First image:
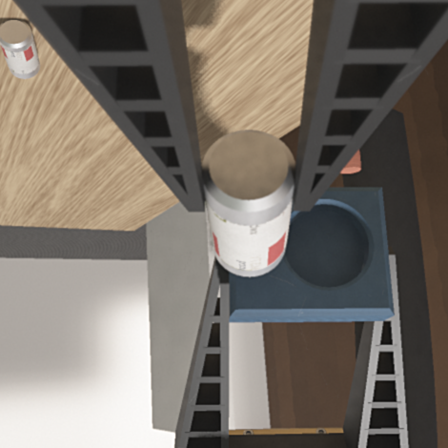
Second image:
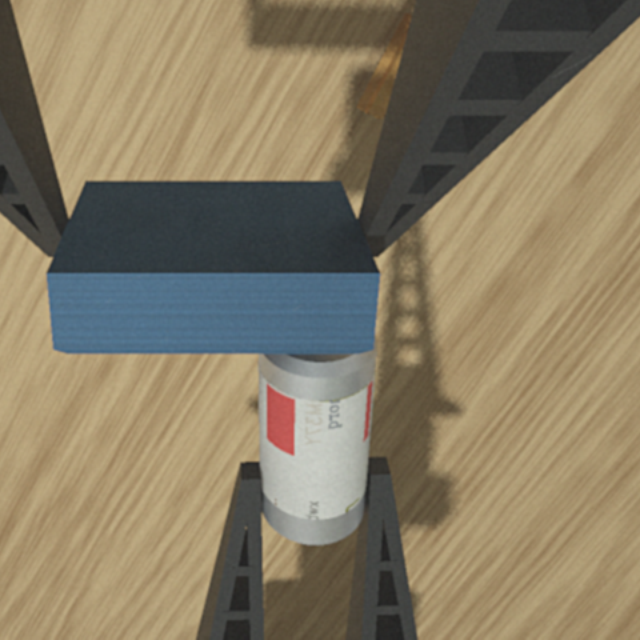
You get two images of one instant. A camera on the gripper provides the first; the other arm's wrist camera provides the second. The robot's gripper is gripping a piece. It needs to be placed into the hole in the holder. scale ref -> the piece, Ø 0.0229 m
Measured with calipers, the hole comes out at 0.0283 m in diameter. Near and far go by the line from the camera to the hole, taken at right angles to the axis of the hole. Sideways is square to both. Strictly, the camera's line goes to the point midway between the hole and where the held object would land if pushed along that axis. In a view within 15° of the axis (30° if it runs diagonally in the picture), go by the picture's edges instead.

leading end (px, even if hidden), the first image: [249, 244]
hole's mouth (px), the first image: [327, 243]
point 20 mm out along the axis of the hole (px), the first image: [338, 226]
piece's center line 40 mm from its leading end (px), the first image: [248, 184]
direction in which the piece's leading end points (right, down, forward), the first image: [0.01, 0.46, 0.89]
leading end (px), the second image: [317, 330]
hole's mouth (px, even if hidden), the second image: [183, 295]
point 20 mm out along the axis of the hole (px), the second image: [184, 384]
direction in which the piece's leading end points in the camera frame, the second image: [-0.04, -0.86, -0.52]
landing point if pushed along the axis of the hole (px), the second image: [319, 299]
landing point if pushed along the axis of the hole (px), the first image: [248, 249]
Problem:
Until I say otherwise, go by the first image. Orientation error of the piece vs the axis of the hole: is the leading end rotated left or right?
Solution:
right
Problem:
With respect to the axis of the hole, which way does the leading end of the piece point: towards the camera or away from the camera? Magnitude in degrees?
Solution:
towards, 6°
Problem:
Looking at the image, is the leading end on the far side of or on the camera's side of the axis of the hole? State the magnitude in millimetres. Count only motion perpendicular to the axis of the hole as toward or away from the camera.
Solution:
camera's side, 12 mm
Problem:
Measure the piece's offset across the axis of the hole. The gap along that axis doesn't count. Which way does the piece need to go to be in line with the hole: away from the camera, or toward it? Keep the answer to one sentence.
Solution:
It needs to go away from the camera.
